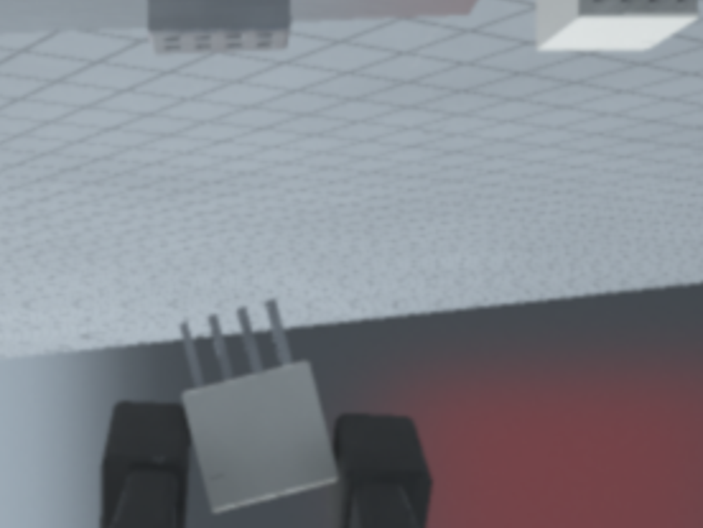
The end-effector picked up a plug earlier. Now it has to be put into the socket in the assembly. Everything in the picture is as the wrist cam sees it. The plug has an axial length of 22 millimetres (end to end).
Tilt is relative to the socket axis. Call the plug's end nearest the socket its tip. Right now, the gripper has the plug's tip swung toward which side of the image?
Left
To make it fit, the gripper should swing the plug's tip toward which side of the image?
Right
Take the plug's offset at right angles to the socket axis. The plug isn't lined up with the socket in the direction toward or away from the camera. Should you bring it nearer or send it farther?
Nearer
